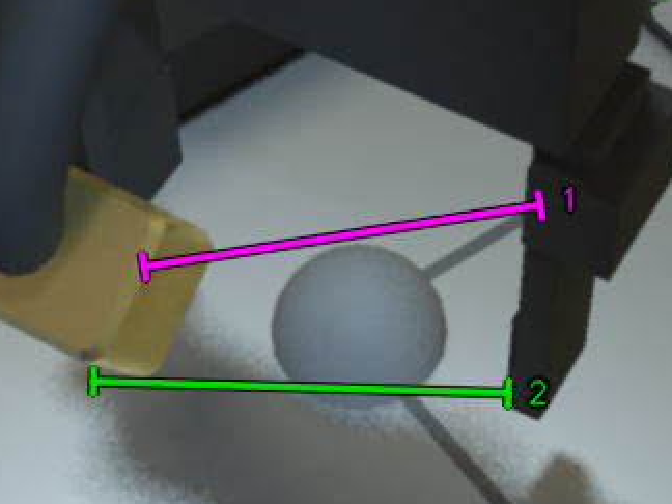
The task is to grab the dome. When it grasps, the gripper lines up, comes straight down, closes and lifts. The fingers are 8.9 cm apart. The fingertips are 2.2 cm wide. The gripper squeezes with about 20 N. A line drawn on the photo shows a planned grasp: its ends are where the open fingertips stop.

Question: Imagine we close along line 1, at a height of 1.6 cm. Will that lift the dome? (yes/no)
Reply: no
